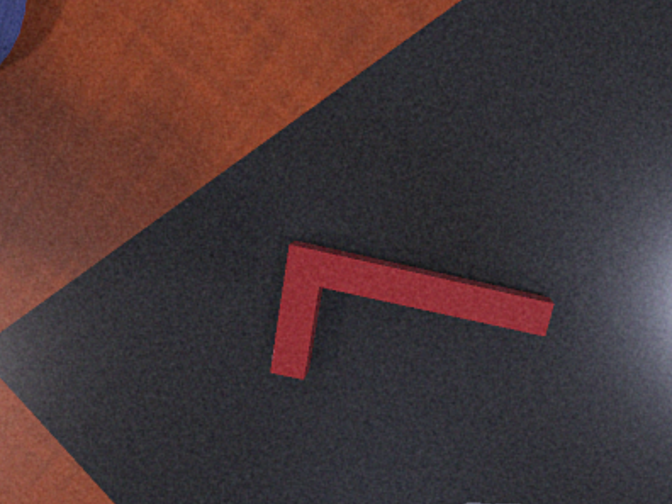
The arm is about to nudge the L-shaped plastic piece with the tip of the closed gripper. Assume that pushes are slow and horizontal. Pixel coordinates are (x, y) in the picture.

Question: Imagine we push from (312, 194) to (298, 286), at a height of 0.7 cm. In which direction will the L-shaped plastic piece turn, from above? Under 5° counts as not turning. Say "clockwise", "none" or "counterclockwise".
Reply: counterclockwise
